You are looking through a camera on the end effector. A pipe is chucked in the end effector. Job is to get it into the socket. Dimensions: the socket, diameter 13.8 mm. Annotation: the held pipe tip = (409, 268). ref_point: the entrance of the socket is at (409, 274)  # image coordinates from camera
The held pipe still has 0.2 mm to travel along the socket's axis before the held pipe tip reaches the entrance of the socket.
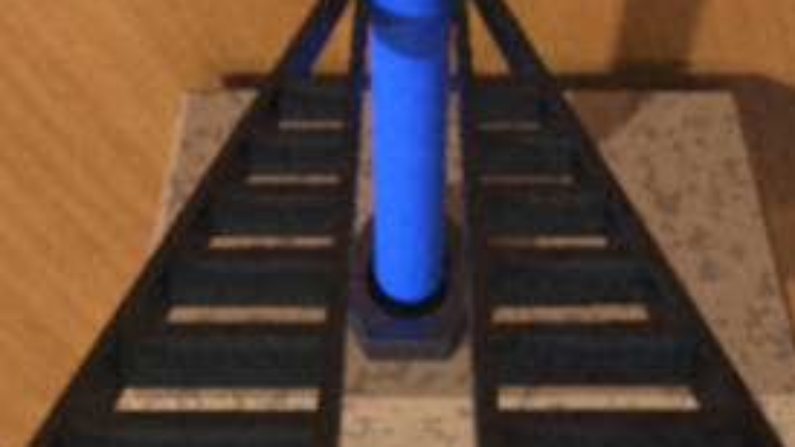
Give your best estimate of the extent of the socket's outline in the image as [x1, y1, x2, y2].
[367, 236, 451, 315]
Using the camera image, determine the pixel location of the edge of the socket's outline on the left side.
(367, 274)
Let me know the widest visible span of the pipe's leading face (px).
66 px
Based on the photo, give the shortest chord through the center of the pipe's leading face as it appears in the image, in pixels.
62 px
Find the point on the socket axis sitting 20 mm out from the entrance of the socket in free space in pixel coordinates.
(410, 206)
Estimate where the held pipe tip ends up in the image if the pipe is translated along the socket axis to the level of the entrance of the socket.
(409, 268)
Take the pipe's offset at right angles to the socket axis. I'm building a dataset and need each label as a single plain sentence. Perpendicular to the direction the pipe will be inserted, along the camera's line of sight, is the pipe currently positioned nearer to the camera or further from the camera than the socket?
It is positioned further from the camera.
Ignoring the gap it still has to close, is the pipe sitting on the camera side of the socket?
No
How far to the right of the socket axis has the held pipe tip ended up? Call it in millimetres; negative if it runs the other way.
0
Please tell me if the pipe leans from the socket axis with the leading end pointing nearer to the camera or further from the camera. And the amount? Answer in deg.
further, 0.2°
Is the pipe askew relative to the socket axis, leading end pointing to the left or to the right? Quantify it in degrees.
0.0°
